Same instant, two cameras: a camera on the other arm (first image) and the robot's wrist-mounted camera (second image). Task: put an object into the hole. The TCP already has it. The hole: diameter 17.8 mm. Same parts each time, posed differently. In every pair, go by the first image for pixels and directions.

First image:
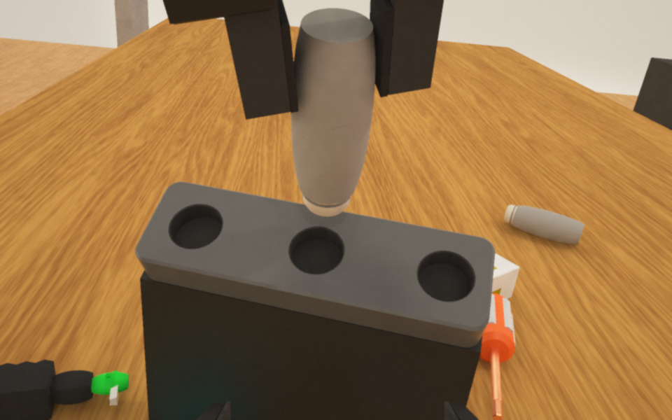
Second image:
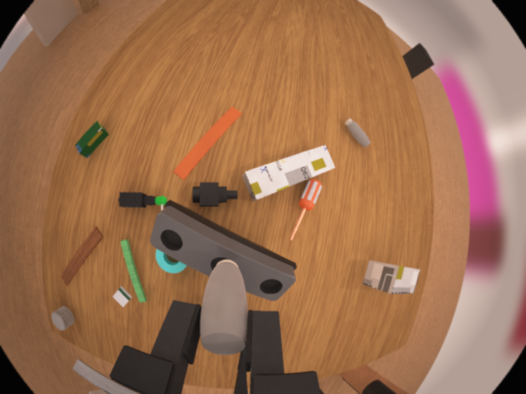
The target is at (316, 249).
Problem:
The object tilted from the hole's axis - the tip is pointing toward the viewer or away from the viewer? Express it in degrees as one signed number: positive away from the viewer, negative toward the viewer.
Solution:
-9

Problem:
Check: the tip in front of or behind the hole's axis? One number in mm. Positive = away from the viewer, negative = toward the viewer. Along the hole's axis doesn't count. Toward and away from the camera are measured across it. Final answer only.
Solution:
11

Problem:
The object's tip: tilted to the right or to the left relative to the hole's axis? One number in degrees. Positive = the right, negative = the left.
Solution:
-5
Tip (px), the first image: (326, 201)
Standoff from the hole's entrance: 12 mm

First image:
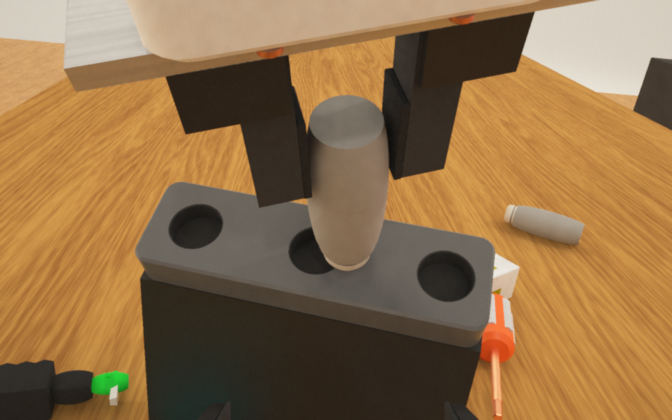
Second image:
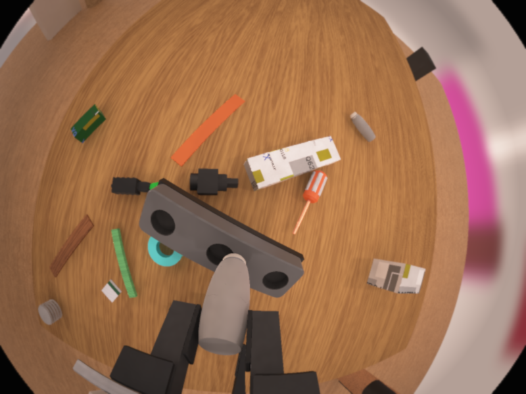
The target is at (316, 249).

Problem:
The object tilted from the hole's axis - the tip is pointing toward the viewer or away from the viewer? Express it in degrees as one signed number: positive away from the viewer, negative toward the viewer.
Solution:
0

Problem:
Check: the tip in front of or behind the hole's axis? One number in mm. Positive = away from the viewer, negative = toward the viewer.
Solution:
-2

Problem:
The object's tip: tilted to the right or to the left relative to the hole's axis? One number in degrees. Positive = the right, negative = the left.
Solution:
0
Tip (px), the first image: (347, 252)
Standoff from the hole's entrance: 0 mm

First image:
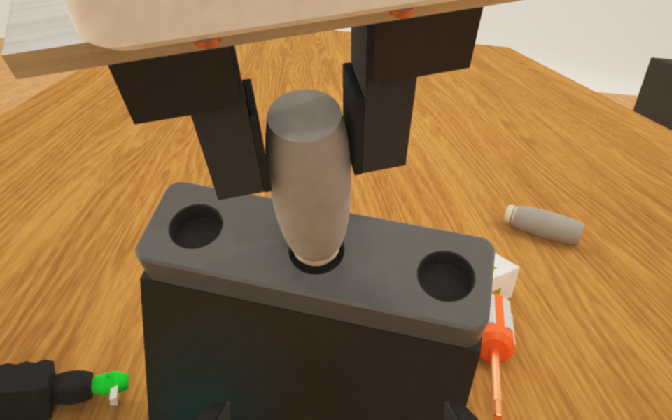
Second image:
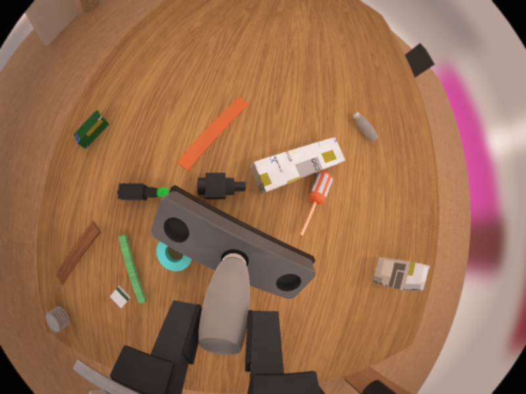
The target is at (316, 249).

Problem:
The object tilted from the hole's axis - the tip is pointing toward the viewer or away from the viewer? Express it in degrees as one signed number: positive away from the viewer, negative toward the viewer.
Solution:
0

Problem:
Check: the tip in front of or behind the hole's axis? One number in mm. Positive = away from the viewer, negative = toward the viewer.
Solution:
0

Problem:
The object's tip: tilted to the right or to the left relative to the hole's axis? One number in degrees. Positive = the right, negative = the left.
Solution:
0
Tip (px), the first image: (316, 248)
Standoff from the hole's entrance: 1 mm

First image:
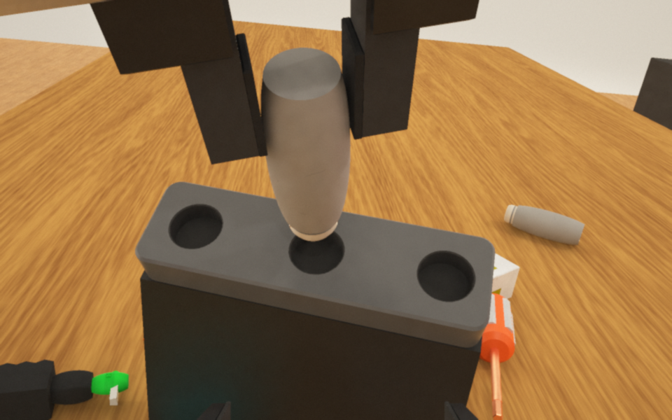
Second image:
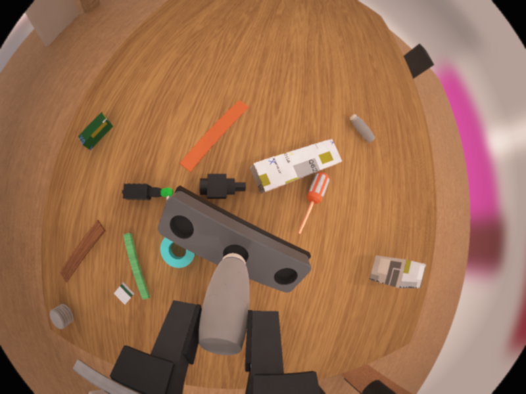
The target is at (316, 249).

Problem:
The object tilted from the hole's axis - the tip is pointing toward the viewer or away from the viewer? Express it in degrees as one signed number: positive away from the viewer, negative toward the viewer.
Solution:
0

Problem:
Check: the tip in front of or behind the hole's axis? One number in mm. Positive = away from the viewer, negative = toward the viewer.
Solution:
3

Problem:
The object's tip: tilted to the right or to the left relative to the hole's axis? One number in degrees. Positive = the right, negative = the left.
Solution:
-1
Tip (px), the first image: (313, 223)
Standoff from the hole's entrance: 11 mm

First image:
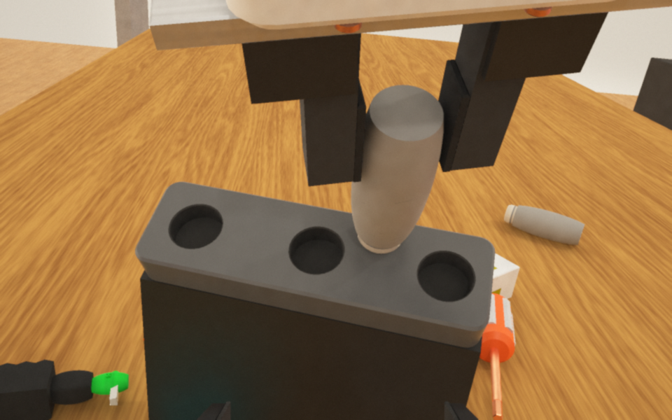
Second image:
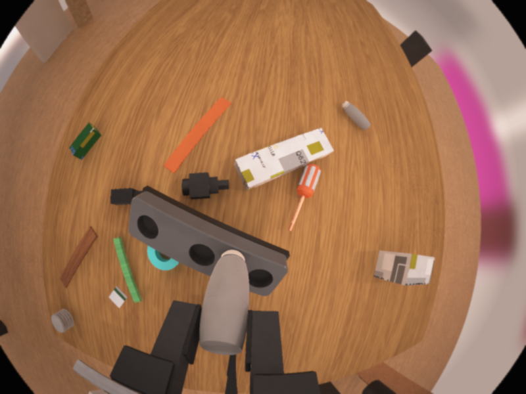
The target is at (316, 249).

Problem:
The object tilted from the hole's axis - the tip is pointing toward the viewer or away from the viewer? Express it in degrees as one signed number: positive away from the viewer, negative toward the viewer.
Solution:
4

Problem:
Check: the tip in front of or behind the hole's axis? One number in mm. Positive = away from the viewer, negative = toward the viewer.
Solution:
5

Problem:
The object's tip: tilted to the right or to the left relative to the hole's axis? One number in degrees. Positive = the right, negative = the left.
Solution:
-3
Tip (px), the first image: (379, 235)
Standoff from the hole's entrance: 1 mm
